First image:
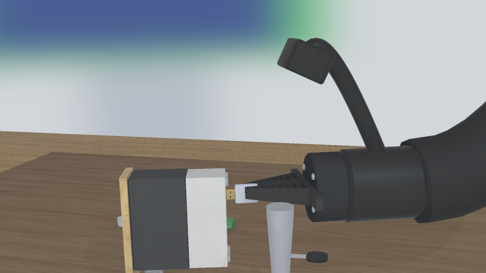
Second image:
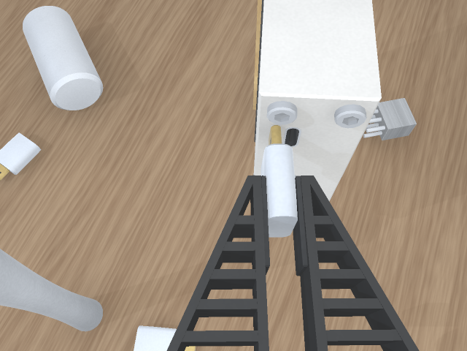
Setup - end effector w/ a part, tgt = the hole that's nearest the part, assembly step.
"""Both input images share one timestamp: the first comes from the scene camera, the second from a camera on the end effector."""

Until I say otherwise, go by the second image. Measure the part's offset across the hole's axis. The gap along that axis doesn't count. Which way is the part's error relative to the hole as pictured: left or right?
Left
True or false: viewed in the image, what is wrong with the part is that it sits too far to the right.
False
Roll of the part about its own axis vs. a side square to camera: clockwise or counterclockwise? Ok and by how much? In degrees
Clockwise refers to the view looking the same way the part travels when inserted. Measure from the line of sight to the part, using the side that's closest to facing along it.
Clockwise, 8 deg
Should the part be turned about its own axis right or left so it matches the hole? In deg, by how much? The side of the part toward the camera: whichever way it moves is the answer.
Left, 2 deg
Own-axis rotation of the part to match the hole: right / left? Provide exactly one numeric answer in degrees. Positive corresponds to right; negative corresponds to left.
-2
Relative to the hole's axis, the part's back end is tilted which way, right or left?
Right
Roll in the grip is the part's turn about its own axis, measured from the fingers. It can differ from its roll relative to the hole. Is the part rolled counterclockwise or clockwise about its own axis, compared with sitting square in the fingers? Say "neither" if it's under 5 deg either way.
neither
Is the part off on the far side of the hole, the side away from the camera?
No
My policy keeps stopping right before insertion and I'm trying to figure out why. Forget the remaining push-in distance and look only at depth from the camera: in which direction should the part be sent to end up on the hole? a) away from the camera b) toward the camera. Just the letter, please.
a
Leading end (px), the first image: [226, 194]
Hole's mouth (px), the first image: [225, 195]
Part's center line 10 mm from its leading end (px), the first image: [238, 193]
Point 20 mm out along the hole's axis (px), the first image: [251, 194]
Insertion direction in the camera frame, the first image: [-1.00, 0.03, -0.03]
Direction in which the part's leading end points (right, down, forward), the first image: [-0.99, 0.05, -0.10]
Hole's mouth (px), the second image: [291, 137]
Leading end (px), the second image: [274, 133]
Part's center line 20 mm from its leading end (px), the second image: [278, 208]
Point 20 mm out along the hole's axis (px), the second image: [290, 211]
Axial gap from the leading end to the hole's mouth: 0.2 mm
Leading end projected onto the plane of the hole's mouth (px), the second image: [274, 132]
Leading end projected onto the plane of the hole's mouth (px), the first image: [225, 194]
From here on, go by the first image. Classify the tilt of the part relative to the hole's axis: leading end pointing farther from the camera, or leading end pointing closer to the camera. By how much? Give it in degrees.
Closer, 4 deg
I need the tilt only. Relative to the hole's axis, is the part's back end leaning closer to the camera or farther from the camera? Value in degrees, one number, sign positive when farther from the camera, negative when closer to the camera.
4
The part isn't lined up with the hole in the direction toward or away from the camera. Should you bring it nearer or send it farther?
Farther
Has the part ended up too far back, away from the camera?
No
